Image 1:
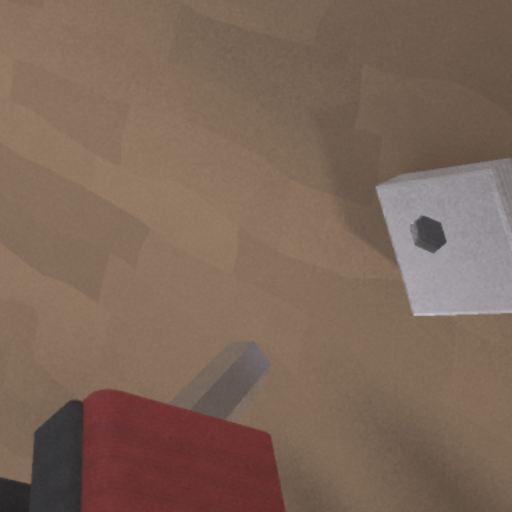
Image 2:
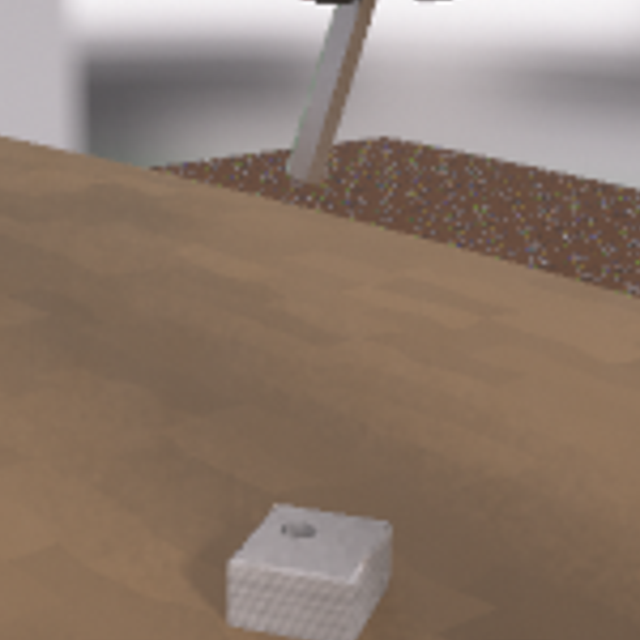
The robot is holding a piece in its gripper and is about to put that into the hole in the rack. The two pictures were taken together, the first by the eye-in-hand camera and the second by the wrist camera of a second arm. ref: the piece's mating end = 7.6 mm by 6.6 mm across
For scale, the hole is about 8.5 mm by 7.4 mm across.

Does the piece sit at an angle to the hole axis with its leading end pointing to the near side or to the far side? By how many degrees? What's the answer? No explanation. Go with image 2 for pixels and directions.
Far side, 4°
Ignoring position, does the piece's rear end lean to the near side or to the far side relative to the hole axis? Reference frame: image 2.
Near side
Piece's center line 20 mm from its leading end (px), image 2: (332, 80)
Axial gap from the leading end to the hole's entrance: 75 mm
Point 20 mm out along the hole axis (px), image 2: (300, 442)
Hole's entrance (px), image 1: (427, 234)
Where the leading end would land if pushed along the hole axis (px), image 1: (429, 239)
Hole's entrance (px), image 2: (299, 530)
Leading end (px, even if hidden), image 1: (247, 363)
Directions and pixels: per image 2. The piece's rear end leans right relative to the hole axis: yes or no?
Yes
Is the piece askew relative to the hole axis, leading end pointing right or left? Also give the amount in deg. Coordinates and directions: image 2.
Left, 15°
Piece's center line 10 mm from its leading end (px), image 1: (226, 387)
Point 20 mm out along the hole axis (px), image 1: (391, 258)
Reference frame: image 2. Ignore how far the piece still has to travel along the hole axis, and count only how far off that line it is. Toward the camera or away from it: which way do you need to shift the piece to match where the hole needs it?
Away
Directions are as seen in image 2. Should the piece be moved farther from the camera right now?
Yes
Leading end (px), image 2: (302, 178)
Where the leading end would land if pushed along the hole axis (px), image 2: (296, 533)
